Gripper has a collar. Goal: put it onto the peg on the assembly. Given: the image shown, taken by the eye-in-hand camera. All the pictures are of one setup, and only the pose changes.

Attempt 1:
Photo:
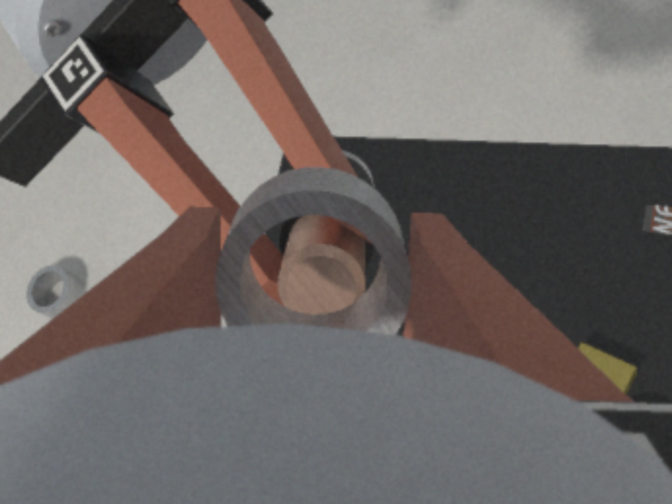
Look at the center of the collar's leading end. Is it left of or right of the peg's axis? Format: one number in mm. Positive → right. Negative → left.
-2
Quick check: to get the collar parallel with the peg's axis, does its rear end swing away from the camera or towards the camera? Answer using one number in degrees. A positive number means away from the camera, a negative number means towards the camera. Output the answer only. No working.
1.7
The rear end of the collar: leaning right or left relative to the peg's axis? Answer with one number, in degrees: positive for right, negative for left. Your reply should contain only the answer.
1.8
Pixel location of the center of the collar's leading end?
[315, 253]
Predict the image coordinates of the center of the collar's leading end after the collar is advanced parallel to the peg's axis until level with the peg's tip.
[319, 225]

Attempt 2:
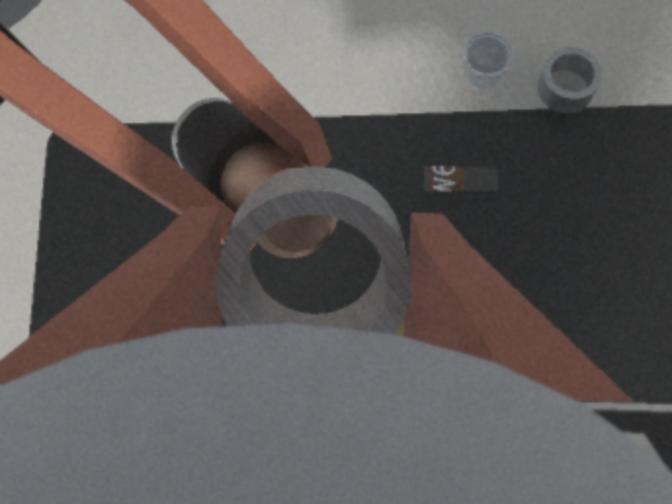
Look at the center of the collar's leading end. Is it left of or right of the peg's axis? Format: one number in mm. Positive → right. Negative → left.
0
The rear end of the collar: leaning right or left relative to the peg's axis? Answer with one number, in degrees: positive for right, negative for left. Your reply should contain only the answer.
-19.0
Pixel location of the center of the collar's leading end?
[315, 253]
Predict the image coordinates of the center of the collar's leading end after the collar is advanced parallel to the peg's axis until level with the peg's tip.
[296, 234]

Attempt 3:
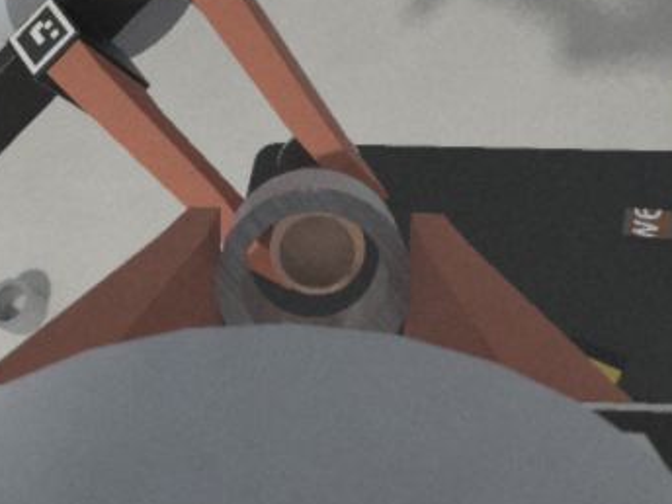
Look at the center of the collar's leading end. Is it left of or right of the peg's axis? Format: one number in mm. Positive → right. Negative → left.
-1
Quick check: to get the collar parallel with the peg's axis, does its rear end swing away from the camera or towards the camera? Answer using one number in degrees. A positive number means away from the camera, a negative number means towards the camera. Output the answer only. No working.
1.9
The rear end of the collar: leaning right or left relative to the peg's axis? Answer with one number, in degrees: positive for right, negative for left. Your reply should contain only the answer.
1.1
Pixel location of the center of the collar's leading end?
[313, 255]
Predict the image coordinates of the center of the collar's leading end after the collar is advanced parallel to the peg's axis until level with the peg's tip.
[313, 246]

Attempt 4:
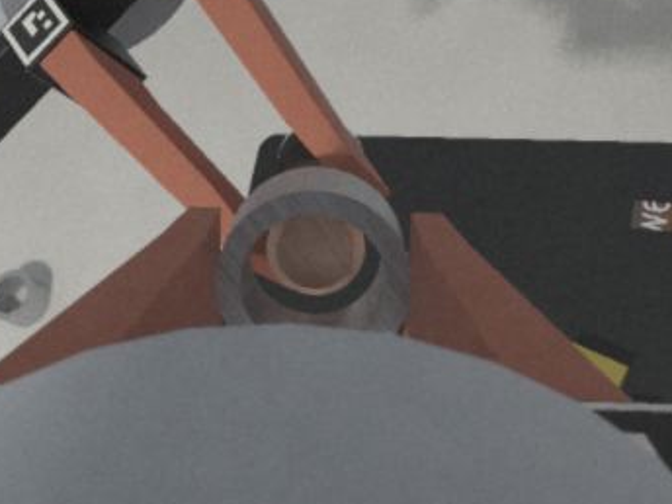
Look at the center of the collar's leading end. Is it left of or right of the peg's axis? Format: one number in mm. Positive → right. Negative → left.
0
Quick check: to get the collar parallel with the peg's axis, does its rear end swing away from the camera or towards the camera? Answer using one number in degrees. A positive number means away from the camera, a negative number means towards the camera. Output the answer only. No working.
0.0
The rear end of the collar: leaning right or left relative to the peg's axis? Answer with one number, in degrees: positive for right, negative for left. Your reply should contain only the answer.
0.0
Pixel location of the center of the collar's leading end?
[315, 253]
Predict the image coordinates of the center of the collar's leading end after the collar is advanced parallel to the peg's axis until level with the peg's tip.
[315, 251]

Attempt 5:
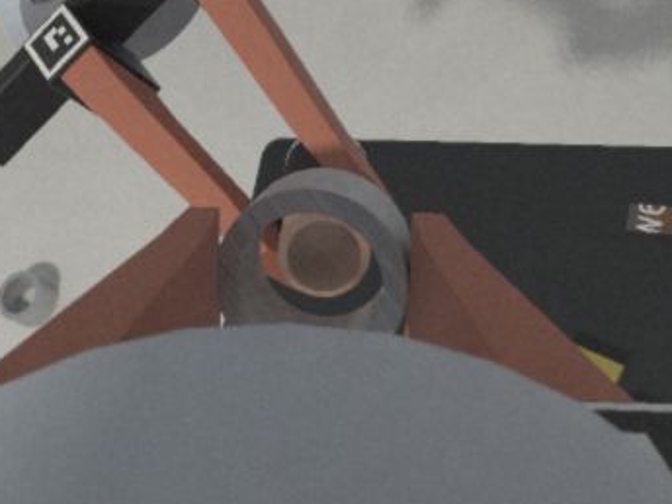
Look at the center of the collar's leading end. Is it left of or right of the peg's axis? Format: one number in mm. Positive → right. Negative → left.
0
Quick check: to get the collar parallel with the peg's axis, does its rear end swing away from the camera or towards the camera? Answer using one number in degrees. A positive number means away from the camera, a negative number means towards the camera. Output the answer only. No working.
1.3
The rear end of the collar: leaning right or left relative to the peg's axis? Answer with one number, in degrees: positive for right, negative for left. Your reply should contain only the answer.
-7.9
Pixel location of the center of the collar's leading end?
[324, 254]
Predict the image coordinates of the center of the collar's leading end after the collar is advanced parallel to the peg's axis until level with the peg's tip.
[325, 238]

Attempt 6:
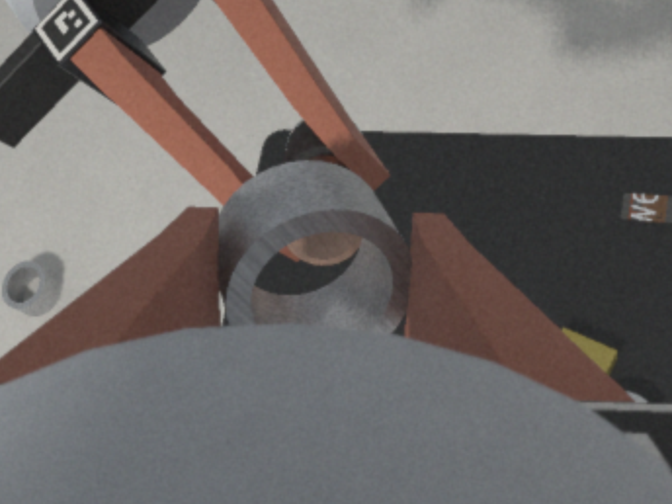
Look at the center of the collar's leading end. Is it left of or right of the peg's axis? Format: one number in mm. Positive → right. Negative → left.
-5
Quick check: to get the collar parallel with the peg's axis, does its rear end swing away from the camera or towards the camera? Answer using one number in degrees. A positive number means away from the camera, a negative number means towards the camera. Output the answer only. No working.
-13.5
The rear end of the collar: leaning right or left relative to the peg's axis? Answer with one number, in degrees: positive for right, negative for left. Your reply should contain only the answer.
16.0
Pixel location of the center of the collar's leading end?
[298, 240]
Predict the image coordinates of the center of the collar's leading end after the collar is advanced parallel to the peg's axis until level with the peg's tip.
[302, 210]
